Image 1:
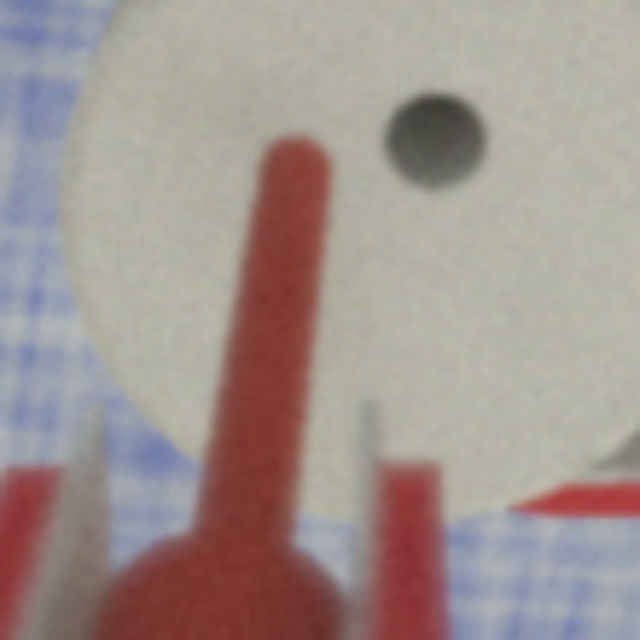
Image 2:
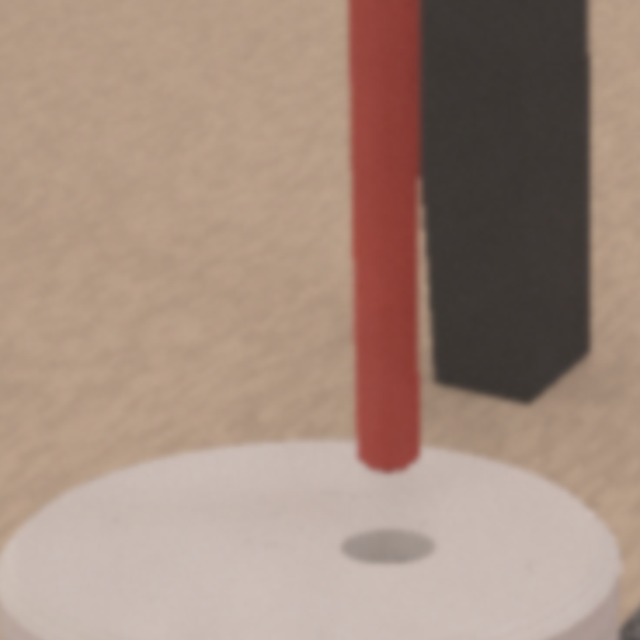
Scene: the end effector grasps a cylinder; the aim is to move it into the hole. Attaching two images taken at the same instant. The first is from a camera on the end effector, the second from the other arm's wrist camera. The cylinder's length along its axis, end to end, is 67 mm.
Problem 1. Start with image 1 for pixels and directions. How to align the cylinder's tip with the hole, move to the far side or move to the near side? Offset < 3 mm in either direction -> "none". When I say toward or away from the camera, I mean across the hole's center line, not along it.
none
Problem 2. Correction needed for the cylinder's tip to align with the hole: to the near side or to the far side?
near side
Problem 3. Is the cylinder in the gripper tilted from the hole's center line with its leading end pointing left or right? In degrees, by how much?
0 deg
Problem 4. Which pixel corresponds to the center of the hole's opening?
(436, 141)
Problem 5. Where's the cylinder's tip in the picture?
(296, 167)
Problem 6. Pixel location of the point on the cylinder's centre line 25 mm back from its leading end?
(272, 331)
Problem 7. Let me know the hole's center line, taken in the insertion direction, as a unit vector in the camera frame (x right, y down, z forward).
[0.01, -0.38, 0.93]
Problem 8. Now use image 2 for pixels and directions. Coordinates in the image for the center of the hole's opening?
(387, 546)
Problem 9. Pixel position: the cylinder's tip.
(388, 466)
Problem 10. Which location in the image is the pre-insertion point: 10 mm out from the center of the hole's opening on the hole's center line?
(386, 391)
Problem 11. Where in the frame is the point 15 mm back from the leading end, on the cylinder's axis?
(385, 237)
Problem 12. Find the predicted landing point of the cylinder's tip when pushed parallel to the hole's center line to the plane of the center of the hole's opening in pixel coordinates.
(388, 502)
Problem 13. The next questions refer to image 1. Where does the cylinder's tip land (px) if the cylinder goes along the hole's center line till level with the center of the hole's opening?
(298, 153)
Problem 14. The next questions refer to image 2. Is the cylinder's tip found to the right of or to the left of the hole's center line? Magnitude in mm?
0.1 mm right
